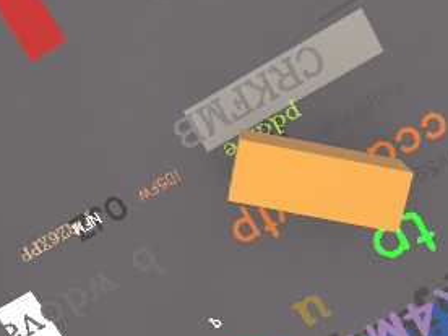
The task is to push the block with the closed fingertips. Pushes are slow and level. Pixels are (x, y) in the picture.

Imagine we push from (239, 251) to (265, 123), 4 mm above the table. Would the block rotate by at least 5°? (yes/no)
yes

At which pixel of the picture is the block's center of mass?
(317, 179)

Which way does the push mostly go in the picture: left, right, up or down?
up
